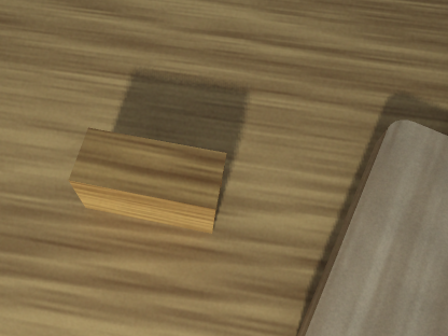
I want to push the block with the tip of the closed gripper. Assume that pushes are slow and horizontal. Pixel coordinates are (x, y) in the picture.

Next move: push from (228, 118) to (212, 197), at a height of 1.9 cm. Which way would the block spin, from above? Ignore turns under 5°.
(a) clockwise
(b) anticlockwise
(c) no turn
a
